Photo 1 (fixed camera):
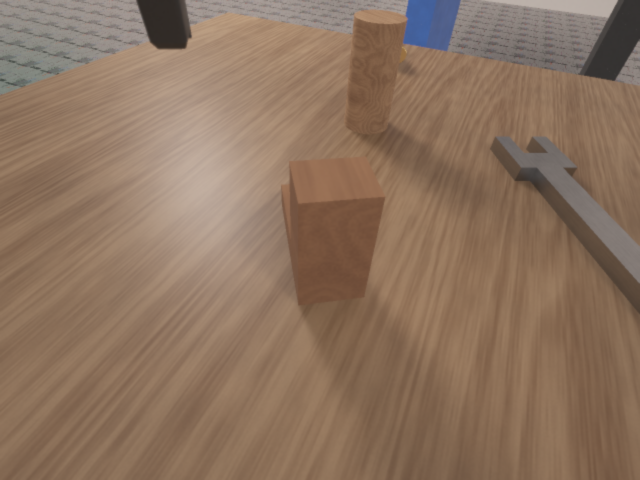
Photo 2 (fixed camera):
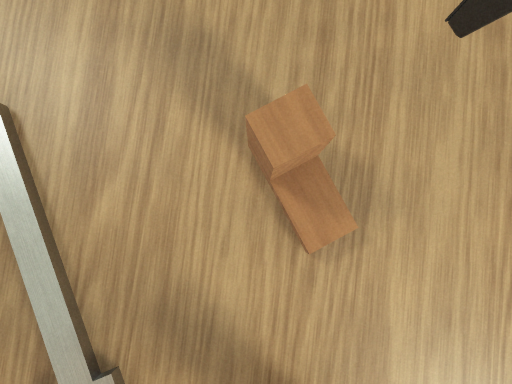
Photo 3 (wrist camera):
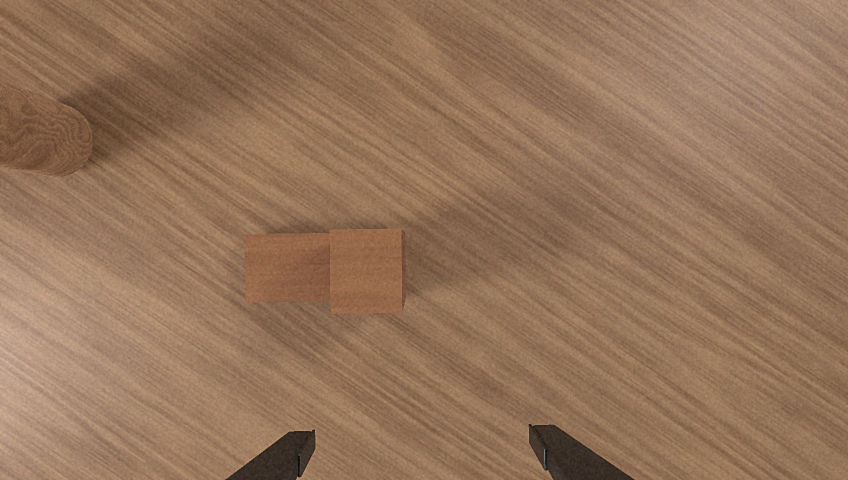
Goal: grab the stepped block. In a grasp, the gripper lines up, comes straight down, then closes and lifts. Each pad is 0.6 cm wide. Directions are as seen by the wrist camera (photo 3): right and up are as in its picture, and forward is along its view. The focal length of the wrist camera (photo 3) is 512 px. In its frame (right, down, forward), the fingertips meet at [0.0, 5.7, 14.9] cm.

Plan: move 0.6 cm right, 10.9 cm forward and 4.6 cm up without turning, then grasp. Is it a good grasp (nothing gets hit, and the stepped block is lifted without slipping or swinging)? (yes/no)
no

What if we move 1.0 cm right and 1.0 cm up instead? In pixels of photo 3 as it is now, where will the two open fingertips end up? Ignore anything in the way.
[351, 404] and [564, 398]

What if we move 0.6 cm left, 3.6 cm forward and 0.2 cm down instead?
[318, 405] and [490, 401]

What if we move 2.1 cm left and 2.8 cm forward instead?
[271, 406] and [451, 402]

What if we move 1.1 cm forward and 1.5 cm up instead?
[322, 378] and [521, 373]

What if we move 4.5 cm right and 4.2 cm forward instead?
[461, 394] and [626, 390]

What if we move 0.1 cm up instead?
[315, 435] and [528, 429]

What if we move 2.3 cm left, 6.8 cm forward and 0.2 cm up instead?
[295, 371] and [442, 367]

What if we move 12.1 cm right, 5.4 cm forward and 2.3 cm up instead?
[649, 327] and [805, 323]
